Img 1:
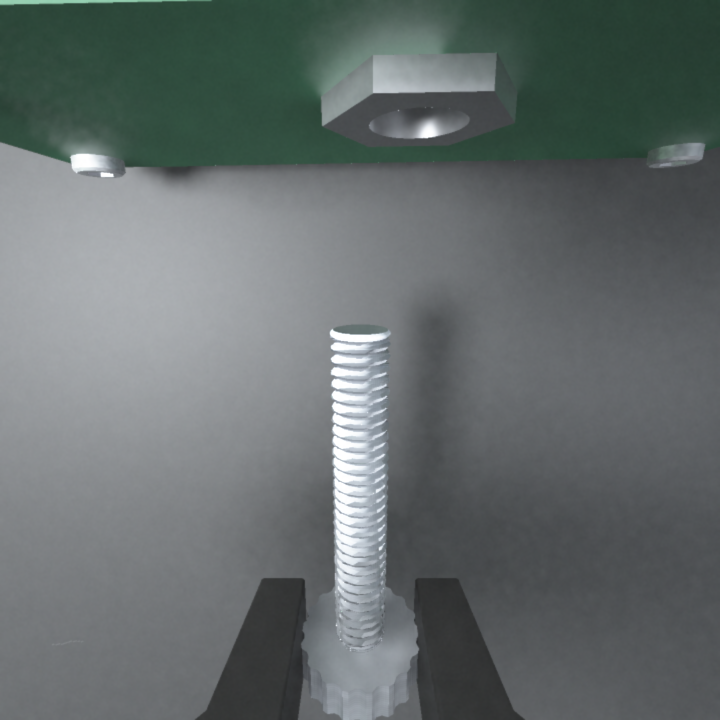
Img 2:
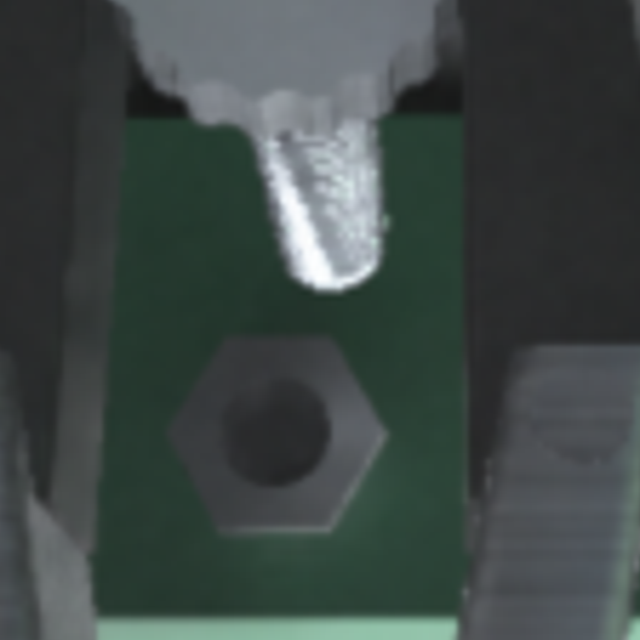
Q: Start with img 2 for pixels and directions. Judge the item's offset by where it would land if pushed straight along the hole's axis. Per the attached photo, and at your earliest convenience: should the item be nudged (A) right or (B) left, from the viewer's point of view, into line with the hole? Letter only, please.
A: B

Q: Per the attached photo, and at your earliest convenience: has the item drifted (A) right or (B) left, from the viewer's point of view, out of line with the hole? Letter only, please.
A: A

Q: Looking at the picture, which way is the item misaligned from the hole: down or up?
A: Up
